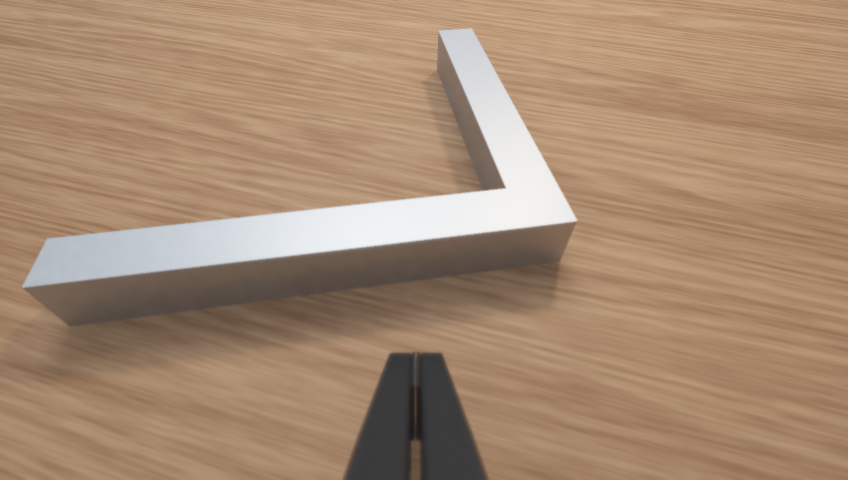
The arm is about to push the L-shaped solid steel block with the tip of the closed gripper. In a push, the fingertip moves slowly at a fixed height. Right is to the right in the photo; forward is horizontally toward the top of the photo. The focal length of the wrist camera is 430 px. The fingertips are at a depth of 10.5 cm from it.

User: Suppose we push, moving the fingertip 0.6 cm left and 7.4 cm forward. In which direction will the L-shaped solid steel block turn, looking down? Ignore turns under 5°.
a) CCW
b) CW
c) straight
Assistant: c

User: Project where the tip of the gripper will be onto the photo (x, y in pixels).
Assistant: (402, 176)

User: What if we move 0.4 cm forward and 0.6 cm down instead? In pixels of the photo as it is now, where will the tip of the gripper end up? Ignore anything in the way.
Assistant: (417, 372)

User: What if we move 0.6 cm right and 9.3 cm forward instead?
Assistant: (435, 145)

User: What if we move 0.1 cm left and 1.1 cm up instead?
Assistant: (411, 356)
